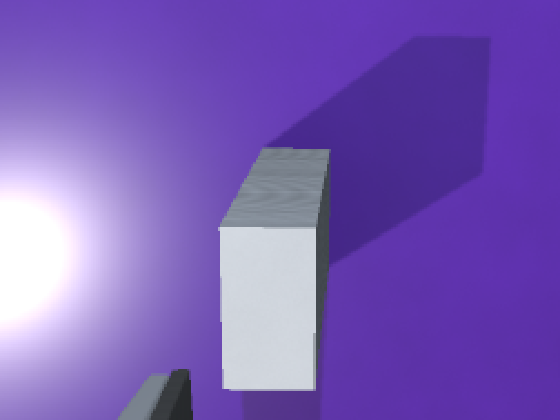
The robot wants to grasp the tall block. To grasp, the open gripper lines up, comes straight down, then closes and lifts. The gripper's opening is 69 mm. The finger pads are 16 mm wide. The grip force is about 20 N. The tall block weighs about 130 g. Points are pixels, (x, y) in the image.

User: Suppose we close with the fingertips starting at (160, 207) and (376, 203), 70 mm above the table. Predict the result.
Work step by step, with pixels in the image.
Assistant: Way in: clear.
The fingers overlap it by 38 mm from their tips.
Width at the pads: 26 mm
Once gripped, the pads press on it head-on.
Weight: about 130 g
Center of mass: (284, 250), 22 mm horizontally from the middle of where it's gripped
The pads can hold that.
Answer: It's held firmly, and lifts cleanly.
